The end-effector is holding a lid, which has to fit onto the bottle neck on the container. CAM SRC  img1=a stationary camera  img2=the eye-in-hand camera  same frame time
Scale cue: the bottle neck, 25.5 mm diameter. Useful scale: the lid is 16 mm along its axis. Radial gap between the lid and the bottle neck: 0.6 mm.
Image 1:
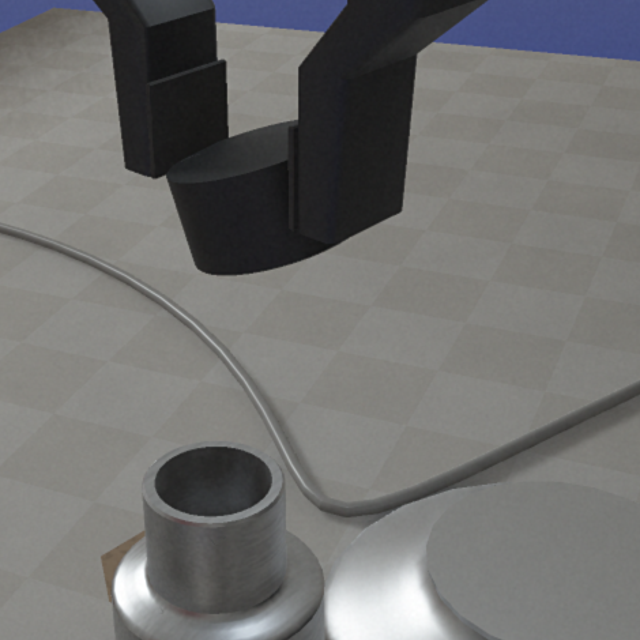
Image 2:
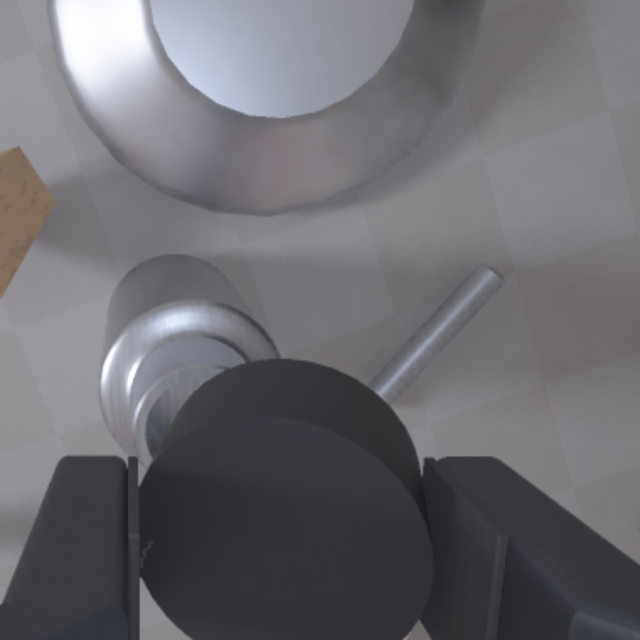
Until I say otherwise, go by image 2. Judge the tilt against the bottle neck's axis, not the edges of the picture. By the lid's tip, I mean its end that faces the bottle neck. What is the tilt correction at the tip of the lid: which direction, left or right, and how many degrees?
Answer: Left, 17°

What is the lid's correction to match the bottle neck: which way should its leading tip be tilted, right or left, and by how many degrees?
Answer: Left, 17 degrees

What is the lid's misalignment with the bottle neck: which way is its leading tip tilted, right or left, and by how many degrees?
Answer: Right, 17 degrees

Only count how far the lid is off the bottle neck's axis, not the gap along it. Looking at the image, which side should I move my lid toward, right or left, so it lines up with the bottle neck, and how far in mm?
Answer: Left, 9.3 mm

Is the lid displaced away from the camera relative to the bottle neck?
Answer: No

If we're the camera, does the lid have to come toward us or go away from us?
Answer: away from us

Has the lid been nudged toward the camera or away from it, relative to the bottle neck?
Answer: Toward it
